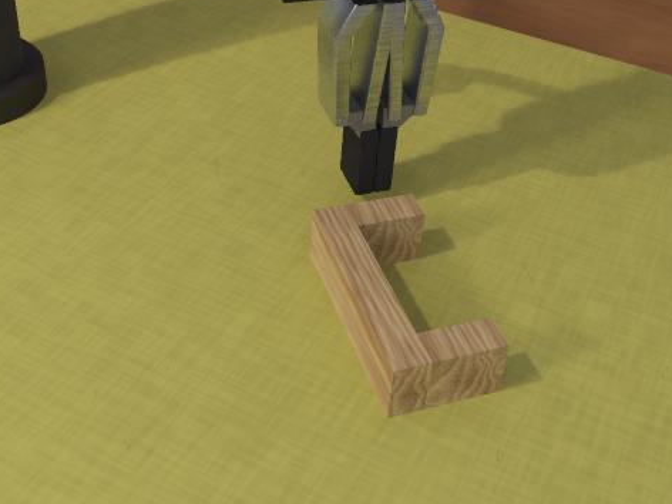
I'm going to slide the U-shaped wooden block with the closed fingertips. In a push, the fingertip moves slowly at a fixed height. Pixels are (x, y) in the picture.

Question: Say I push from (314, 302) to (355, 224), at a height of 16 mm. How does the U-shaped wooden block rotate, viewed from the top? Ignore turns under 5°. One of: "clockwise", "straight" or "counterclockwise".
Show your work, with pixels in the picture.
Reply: In the picture, it goes mostly up.
The center of mass is at (386, 299).
The push's line passes left of the center of mass.
Pushing up, left of the center of mass, turns it clockwise.
Answer: clockwise
